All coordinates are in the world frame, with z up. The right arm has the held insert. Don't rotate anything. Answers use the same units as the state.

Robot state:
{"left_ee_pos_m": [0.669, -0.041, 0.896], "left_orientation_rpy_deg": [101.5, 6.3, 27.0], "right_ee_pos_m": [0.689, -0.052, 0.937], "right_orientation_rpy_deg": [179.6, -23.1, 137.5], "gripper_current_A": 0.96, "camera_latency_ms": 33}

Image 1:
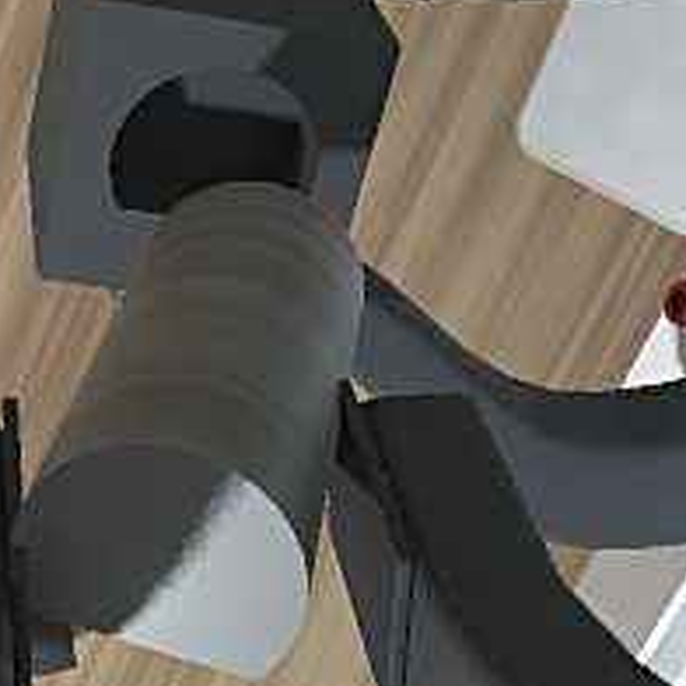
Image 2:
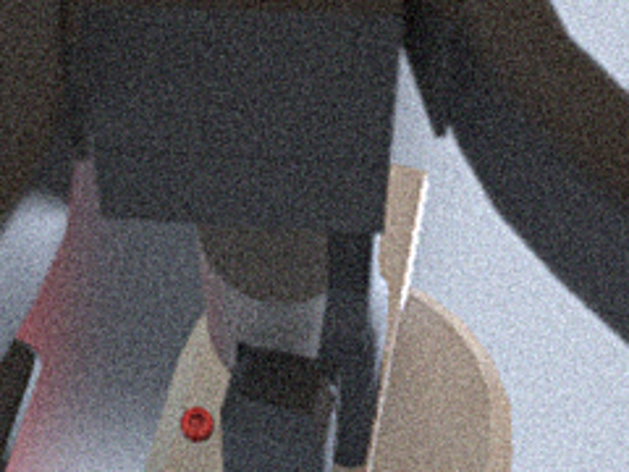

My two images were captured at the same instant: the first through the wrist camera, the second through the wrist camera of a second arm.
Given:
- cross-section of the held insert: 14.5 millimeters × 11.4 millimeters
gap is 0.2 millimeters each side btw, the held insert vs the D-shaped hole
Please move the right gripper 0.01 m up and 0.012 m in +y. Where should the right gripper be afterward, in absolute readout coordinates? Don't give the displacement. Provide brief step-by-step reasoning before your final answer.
Now at [0.689, -0.052, 0.937]
Move by [0.000, 0.012, 0.010]
x: 0.689 + 0.000 = 0.689
y: -0.052 + 0.012 = -0.040
z: 0.937 + 0.010 = 0.947
Final answer: [0.689, -0.040, 0.947]
